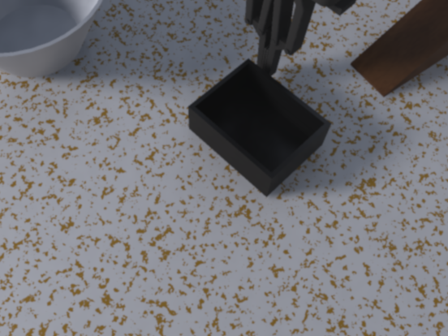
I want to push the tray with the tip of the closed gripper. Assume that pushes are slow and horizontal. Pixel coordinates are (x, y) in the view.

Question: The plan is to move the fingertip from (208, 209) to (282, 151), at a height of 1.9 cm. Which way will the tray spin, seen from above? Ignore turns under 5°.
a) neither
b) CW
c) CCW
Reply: c

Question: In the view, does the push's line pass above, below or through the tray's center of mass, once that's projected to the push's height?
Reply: Below it

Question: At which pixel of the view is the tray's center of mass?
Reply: (256, 128)
